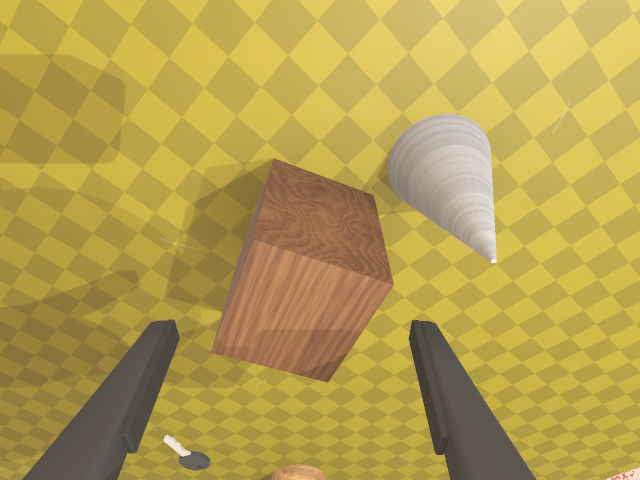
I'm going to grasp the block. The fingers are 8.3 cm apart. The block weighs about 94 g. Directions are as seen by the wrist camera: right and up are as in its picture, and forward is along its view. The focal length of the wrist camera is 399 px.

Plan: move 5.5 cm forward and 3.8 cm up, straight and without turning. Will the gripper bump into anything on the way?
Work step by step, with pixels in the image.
Path of the gripper's tip: (293, 328) to (301, 227)
Height above the table: 5.9 cm to -0.7 cm
After 6.0 cm, a finger hits the table at (209, 227).
Answer: Yes

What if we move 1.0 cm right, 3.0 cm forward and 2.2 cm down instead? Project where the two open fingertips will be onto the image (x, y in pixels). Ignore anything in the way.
(225, 364) and (416, 364)

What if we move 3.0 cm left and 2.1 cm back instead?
(56, 343) and (328, 344)

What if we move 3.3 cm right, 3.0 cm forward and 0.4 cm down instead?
(278, 323) and (470, 323)

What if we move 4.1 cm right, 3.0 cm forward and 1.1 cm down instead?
(297, 337) and (489, 338)

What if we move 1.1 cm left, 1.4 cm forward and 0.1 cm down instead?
(162, 323) and (373, 324)

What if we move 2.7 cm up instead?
(177, 251) and (410, 252)

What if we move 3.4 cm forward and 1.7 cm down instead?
(205, 348) and (392, 349)

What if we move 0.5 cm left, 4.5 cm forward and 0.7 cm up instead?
(200, 291) and (377, 291)
